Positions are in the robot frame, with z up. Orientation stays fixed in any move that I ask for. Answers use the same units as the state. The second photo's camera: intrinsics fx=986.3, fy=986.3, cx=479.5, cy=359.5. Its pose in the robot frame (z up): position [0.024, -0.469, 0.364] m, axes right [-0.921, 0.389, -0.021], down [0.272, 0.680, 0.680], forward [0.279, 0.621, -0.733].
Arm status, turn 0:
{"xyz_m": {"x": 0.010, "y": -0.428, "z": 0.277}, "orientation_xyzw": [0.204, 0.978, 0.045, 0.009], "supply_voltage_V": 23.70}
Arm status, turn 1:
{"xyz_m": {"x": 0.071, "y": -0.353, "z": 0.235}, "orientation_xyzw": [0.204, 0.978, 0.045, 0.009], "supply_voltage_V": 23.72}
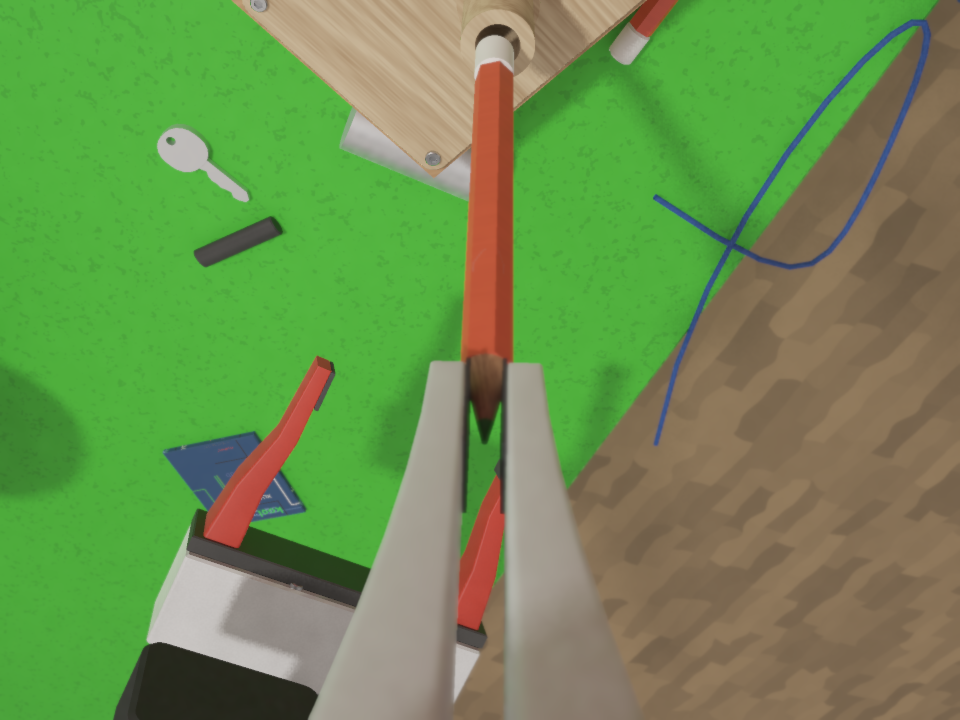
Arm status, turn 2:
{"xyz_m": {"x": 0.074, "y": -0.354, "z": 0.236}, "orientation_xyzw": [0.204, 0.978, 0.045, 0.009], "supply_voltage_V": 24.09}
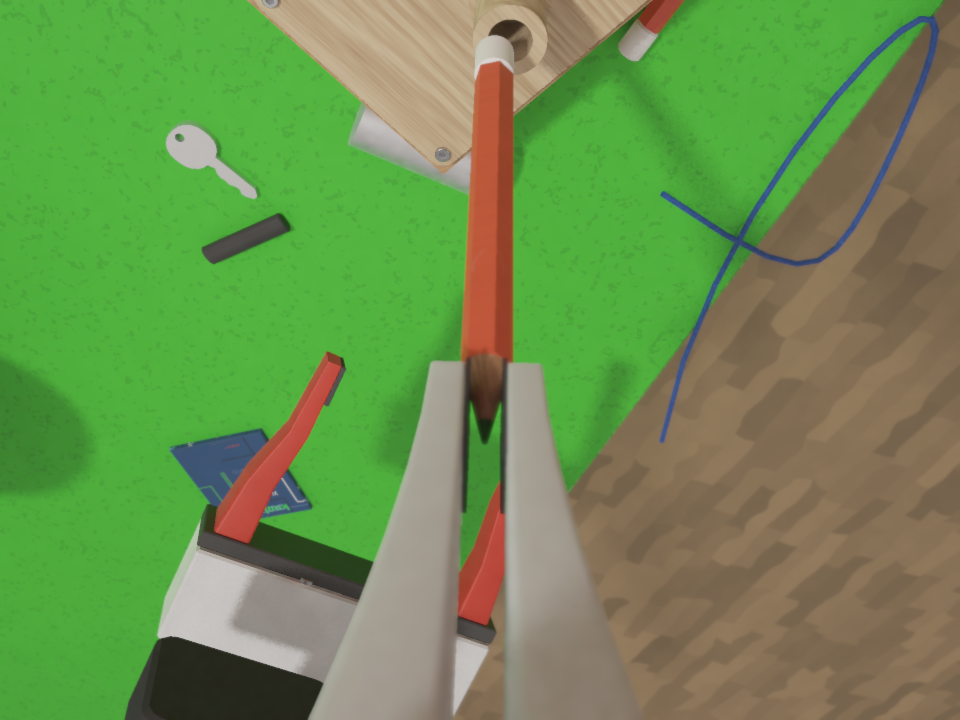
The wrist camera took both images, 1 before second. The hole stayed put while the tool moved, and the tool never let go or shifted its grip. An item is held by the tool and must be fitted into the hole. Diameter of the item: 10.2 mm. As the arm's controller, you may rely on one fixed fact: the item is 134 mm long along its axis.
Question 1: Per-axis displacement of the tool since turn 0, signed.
{"x": 0.064, "y": 0.074, "z": -0.041}

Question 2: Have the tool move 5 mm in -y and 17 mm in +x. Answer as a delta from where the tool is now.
{"x": 0.017, "y": -0.005, "z": 0.000}

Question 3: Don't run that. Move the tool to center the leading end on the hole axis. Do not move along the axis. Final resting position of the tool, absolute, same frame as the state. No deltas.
{"x": 0.070, "y": -0.353, "z": 0.236}
